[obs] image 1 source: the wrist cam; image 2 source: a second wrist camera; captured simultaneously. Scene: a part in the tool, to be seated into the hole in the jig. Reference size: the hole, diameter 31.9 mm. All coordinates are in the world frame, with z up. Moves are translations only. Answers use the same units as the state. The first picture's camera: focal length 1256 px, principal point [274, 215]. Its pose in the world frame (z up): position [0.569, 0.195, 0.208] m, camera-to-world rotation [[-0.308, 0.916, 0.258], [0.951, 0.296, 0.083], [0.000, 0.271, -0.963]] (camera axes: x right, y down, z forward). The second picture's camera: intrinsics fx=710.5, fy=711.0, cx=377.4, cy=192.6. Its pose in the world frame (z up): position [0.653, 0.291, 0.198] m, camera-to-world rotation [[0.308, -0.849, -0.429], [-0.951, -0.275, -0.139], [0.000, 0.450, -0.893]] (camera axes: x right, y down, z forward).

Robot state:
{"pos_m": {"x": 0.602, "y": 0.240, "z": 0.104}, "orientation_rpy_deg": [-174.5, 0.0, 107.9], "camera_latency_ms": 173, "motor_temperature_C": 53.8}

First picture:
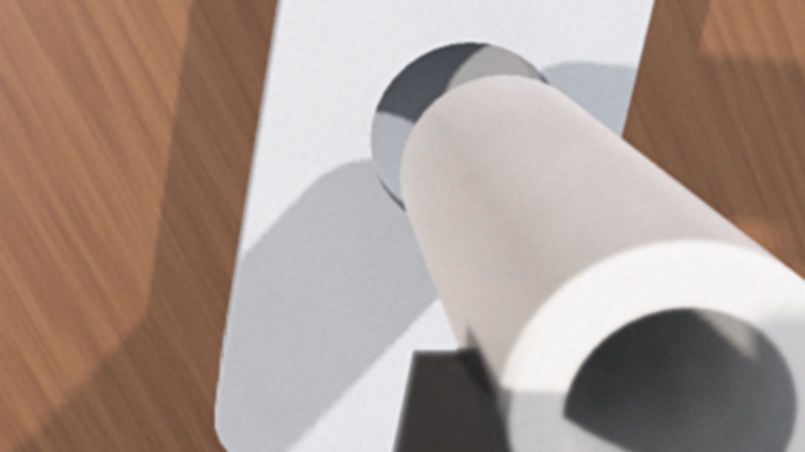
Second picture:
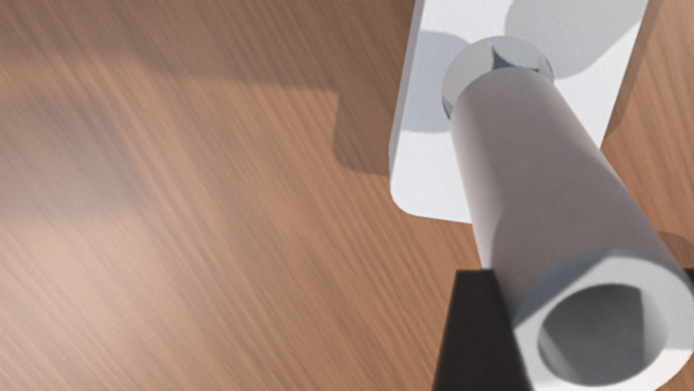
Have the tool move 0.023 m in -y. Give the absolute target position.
{"x": 0.602, "y": 0.217, "z": 0.104}

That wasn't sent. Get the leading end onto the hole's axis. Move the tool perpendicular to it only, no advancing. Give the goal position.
{"x": 0.602, "y": 0.239, "z": 0.104}
